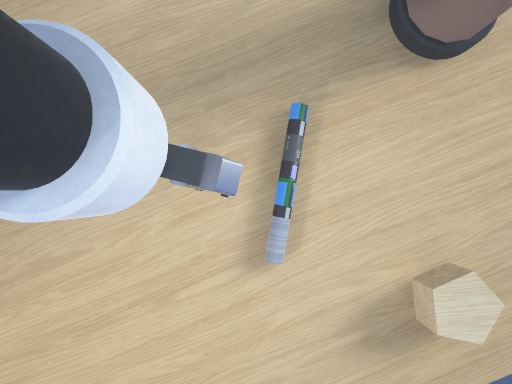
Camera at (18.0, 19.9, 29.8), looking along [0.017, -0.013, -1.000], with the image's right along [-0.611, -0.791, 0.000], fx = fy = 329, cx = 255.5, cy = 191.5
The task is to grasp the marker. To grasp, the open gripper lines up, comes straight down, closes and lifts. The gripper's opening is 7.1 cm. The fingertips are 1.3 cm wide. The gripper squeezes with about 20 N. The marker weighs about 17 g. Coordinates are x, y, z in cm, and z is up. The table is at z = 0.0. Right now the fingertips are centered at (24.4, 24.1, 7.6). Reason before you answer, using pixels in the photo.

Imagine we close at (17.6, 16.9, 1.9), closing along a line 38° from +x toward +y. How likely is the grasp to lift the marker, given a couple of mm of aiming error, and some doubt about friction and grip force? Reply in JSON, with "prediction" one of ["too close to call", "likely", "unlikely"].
Open fingertips: (247, 171) and (328, 191)
Their height above the table: 1.9 cm
Way in: clear.
Between the pads: nothing. They close 0.3 cm short of it.
Answer: {"prediction": "unlikely"}
